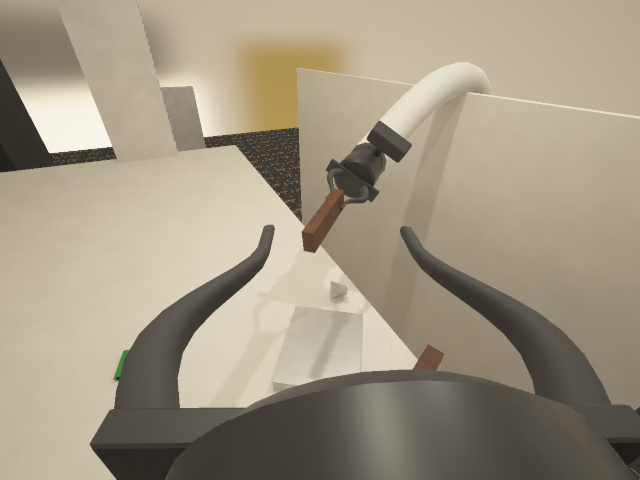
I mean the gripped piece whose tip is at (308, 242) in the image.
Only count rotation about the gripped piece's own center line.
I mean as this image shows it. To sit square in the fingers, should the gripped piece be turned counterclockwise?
no
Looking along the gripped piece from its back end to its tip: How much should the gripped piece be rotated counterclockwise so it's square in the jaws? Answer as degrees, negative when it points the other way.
+31
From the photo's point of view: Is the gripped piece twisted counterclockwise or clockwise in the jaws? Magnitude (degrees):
counterclockwise, 31 degrees
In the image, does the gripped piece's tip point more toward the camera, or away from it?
toward
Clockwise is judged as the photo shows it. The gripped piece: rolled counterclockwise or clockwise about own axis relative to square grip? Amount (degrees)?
counterclockwise, 31 degrees
